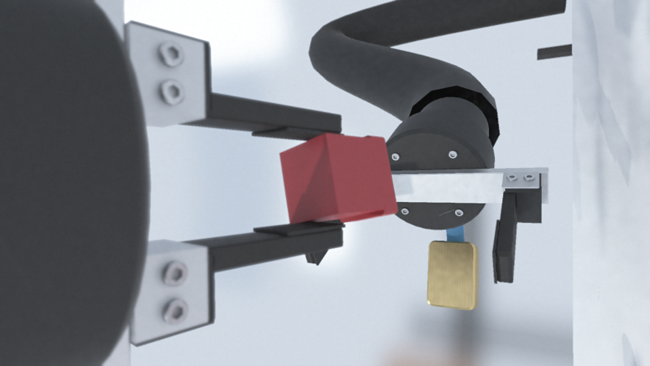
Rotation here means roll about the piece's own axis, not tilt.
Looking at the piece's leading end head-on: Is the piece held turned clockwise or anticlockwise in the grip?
Clockwise
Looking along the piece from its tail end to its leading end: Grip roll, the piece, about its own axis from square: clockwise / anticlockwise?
Anticlockwise
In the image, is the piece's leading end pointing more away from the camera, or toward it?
Away
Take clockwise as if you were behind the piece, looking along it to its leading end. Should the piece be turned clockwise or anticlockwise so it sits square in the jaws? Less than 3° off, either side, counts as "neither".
Clockwise
